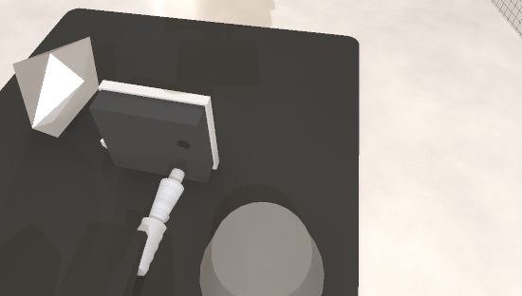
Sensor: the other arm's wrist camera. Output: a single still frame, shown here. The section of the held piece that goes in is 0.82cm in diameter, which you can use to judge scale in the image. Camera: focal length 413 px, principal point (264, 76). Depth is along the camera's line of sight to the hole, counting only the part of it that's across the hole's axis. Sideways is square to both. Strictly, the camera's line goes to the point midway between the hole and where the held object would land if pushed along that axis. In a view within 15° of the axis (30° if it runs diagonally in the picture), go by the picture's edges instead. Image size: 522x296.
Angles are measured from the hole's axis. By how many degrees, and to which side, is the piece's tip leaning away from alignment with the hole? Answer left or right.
3 degrees, right
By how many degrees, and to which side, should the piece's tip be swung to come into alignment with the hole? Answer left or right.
3 degrees, left
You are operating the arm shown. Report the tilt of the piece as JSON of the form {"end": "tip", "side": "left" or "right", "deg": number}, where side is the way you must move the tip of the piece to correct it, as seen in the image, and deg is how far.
{"end": "tip", "side": "left", "deg": 3}
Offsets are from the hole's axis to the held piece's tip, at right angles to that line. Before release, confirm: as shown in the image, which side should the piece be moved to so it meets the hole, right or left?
Left
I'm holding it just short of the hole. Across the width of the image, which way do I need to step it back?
To the left.
